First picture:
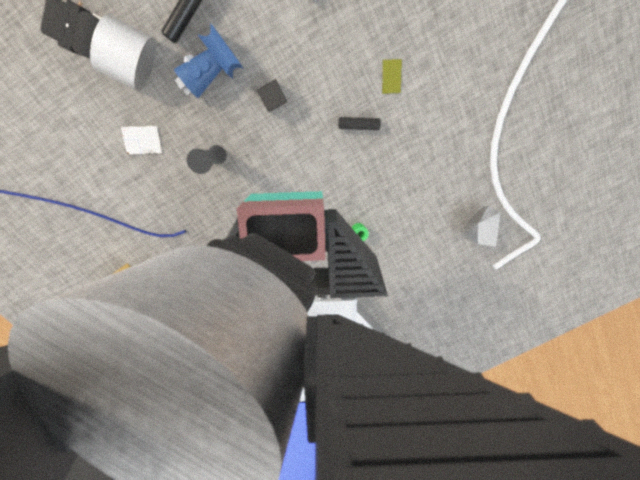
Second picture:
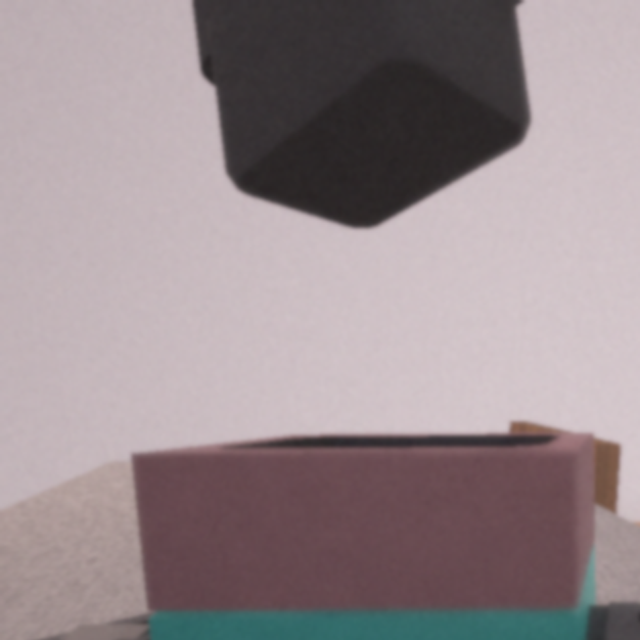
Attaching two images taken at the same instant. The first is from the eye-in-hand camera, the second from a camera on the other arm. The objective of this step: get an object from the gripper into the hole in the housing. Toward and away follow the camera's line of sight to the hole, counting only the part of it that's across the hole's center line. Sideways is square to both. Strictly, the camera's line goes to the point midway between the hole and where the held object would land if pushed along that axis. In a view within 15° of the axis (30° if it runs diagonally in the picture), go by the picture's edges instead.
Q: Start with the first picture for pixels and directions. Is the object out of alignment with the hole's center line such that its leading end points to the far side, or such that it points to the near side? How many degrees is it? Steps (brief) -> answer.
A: Leading end at (275, 267)
50 mm back along its center line: (215, 330)
If it were straight, that would be at (248, 360)
The difference has a component of 17.3 px to the near side
At about 3.58 px/mm, that's 17.3 / 3.58 = 4.8 mm
Its back end leans asin(4.8 / 50) = 6° that way, so its leading end points to the far side
=> far side, 6°
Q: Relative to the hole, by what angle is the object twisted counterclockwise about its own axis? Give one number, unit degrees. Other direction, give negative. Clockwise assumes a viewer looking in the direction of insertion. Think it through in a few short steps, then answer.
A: Across its leading end, its midline runs from (244, 249) to (306, 286)
Matched to the hole, that would run from (240, 267) to (310, 268)
So it's rolled about 32° clockwise
=> -32
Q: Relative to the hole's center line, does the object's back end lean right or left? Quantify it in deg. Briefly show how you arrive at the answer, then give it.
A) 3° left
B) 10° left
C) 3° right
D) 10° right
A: Leading end at (275, 267)
50 mm back along its center line: (215, 330)
If it were straight, that would be at (248, 360)
The difference has a component of 39.7 px left
At about 4.46 px/mm, that's 39.7 / 4.46 = 8.9 mm
Its back end leans asin(8.9 / 50) = 10° that way, so its leading end points right
=> B
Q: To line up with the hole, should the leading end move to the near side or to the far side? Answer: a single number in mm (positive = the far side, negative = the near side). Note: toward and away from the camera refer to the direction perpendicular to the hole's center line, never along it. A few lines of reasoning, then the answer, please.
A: The first picture: leading end at (275, 267), hole at (282, 235)
The second picture: leading end at (378, 162), hole at (408, 440)
Let g be the gap along the axis, d the offset away from the first picture's camera, and s the offset to the right in the first picture
s ≈ 1.0 mm
In the first picture it looks 12.7 mm out along the axis: 0.34 g + 0.94 d - 0.01 s = 12.7
In the second picture it looks 27.5 mm out along the axis: 1.0 g - 0.05 d - 0.04 s = 27.5
Solving: g = 27.7 mm, d = 3.5 mm
=> -3.5
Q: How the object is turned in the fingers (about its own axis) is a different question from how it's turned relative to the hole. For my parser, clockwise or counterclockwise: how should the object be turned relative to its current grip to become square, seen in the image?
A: counterclockwise
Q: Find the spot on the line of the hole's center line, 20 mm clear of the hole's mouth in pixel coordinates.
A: (277, 251)
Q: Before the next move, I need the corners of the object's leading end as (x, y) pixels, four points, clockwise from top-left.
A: (253, 231), (316, 269), (296, 302), (235, 266)
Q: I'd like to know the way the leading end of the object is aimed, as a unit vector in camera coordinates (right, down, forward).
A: [0.13, -0.20, 0.97]
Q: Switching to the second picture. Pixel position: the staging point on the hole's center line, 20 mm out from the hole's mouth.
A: (398, 252)
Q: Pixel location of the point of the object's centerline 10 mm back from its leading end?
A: (365, 64)
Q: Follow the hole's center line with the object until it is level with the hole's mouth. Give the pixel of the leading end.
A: (393, 443)
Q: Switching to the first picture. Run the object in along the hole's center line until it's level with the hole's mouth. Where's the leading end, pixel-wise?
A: (282, 242)
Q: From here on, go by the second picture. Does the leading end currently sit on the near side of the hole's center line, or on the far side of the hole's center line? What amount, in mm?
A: near side, 3.2 mm
